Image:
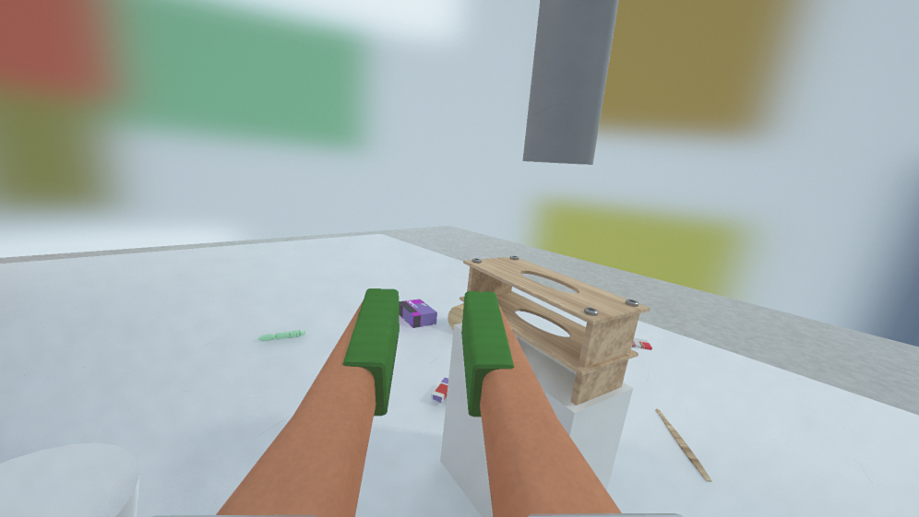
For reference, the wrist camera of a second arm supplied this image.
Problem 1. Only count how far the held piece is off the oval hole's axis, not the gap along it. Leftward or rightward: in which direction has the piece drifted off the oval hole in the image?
Leftward
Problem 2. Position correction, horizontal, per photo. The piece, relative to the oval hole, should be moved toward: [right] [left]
Right
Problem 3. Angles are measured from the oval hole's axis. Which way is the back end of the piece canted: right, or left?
It's canted left.
